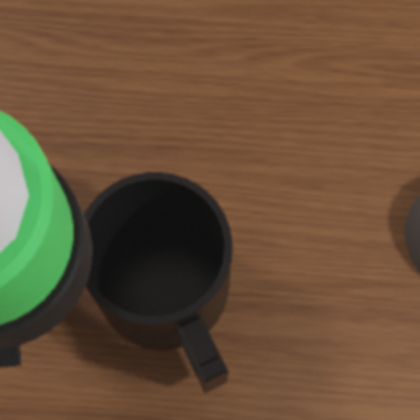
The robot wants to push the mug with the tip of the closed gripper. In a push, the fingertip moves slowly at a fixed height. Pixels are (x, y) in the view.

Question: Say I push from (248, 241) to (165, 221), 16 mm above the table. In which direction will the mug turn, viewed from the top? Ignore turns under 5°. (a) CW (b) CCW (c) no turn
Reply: b
